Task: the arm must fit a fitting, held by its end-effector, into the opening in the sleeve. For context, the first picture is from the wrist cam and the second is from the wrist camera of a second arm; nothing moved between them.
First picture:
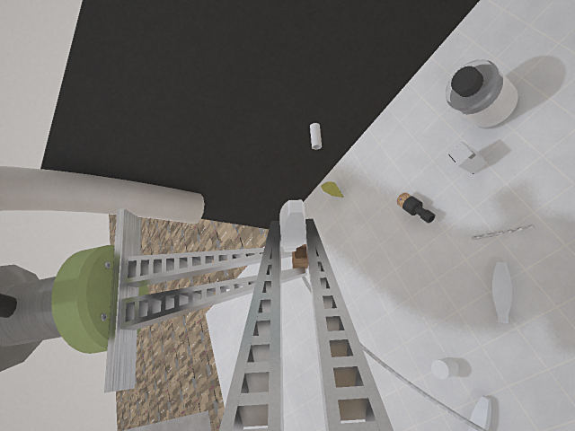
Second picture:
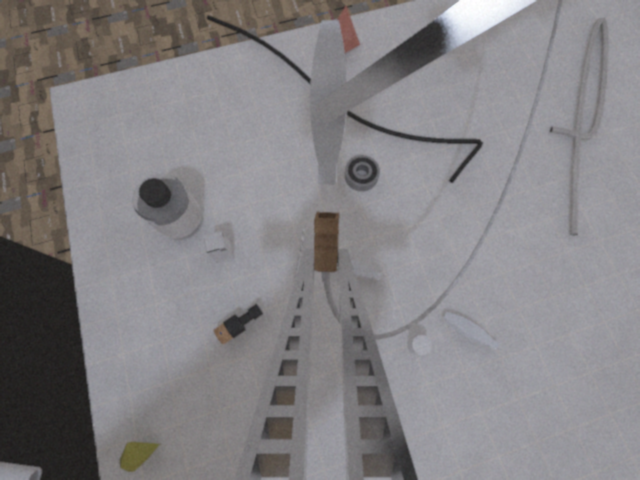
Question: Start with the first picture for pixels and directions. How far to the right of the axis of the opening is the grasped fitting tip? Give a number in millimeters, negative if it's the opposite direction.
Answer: -7
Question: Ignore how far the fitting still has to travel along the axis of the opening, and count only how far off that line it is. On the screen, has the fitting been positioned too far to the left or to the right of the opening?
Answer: It has been positioned too far to the left.
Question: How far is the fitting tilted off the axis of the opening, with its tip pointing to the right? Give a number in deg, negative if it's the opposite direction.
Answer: -2
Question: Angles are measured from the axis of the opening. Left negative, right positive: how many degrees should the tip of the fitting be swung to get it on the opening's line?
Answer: 2°
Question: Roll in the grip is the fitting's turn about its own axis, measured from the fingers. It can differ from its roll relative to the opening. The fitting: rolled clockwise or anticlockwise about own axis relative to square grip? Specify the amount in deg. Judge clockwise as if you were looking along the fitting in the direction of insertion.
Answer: 0 degrees
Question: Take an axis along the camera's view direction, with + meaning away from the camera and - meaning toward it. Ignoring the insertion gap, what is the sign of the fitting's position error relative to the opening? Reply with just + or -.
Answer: -
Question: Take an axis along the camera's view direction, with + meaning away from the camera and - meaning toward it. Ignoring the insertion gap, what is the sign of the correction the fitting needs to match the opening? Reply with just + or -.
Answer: +
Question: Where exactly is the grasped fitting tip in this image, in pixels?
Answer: [289, 246]
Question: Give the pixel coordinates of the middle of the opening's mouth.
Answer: [300, 252]
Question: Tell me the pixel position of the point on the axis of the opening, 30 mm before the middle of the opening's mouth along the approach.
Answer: [302, 235]
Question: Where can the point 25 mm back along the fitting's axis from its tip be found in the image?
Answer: [292, 230]
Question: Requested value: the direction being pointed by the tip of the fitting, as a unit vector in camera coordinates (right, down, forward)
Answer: [-0.06, 0.38, 0.92]
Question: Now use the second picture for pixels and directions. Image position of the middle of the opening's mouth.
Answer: [327, 215]
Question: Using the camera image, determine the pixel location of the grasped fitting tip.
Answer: [327, 183]
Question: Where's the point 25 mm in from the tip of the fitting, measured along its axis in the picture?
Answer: [329, 113]
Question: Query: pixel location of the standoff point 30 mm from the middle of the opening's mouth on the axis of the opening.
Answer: [328, 140]
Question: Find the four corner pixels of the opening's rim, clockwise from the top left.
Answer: [319, 212], [336, 213], [335, 218], [317, 218]
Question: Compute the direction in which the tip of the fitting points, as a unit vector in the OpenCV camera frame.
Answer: [-0.02, 0.94, 0.34]
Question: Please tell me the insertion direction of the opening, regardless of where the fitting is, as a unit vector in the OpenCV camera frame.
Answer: [-0.02, 0.93, 0.38]
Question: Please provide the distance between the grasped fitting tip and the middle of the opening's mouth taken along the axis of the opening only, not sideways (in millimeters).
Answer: 15 mm
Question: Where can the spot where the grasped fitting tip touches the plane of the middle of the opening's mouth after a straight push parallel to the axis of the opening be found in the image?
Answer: [326, 220]
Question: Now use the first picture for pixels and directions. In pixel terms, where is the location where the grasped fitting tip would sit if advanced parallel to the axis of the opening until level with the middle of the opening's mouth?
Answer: [289, 253]
